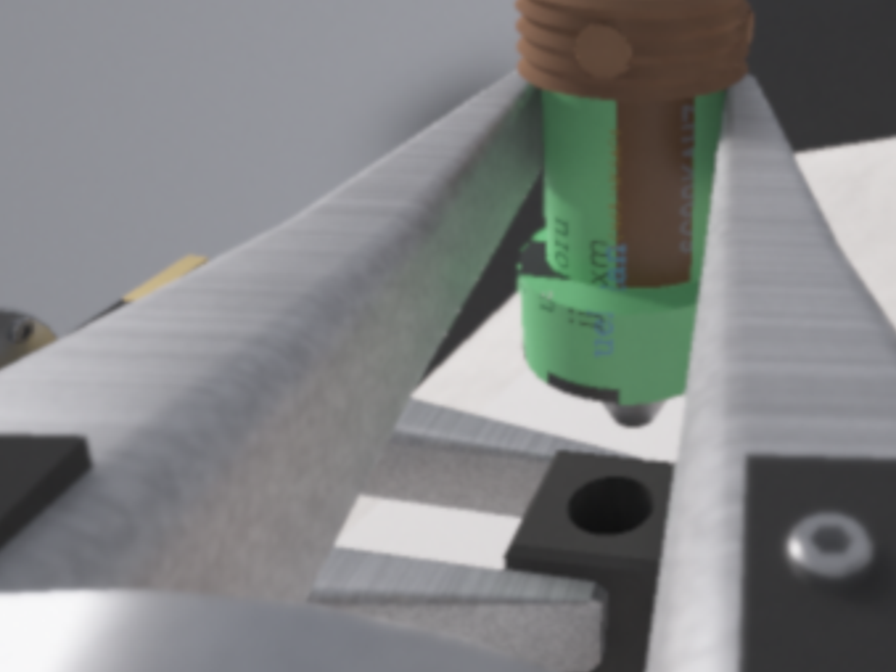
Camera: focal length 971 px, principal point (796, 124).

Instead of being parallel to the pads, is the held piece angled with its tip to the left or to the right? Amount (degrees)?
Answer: 0 deg
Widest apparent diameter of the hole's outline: 88 px
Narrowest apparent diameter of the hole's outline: 59 px
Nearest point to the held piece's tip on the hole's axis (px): (610, 445)
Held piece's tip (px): (634, 414)
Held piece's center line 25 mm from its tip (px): (634, 287)
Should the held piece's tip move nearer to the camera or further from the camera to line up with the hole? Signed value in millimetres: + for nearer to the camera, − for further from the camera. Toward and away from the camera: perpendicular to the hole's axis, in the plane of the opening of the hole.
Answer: +8.3
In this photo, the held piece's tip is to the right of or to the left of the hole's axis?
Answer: Right
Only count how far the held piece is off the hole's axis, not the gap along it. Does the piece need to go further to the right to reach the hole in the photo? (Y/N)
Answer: N
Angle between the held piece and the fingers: 90 deg
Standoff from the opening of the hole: 12.0 mm
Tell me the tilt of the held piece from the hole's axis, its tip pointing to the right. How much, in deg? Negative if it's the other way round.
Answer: 0
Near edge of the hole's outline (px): (610, 535)
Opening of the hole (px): (611, 504)
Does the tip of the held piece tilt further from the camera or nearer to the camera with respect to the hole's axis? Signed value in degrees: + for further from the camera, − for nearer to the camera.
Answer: +1
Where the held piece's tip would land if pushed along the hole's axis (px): (634, 471)
